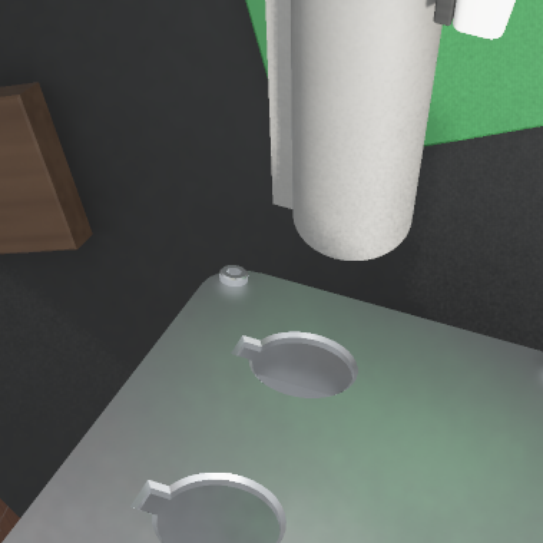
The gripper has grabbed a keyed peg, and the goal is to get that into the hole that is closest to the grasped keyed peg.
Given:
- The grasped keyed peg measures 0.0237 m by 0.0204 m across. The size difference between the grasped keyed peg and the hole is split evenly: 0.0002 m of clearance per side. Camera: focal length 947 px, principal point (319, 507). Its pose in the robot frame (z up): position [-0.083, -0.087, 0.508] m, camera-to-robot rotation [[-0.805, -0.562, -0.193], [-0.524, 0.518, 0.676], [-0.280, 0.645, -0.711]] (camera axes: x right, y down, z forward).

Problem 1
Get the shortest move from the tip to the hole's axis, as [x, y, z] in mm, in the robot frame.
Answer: [5.2, 2.4, -5.7]
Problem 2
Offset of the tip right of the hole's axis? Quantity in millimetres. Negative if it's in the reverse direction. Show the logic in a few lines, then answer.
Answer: Tip at (352, 213), hole at (303, 363)
Gap along the axis ≈ 37.3 mm
Pushed straight in, it lands at (322, 387)
Its miss has a component of 22.4 px right
Scale that way ≈ 4.99 px/mm
Offset = 22.4 / 4.99 = 4.5 mm
Answer: 4.5
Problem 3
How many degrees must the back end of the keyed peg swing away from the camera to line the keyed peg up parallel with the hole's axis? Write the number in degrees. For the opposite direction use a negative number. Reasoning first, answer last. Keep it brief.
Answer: If it were straight, the keyed peg would be seen about 63° from end-on
It's seen about 42° from end-on
Its back end leans 63 - 42 = 21° toward the camera, so its tip points away from the camera
Answer: 21
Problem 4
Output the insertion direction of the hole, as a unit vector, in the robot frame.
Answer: [-0.42, 0.91, 0.00]
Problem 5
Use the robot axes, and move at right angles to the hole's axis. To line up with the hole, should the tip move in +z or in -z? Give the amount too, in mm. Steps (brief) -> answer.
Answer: Move right ≈ -4.5 mm, along [-0.89, -0.41, -0.19]
Move away from the camera ≈ 6.7 mm, along [0.18, 0.08, -0.98]
z: -4.5 × -0.19 + 6.7 × -0.98 = -5.7 mm
Answer: 5.7 mm -z
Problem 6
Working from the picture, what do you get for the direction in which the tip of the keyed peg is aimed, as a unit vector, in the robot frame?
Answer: [-0.39, 0.84, -0.37]
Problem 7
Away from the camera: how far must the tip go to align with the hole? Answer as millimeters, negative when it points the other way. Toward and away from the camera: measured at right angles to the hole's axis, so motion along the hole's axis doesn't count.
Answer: 6.7
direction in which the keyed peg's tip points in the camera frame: [-0.02, 0.42, 0.91]
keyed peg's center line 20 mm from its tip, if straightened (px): (372, 94)
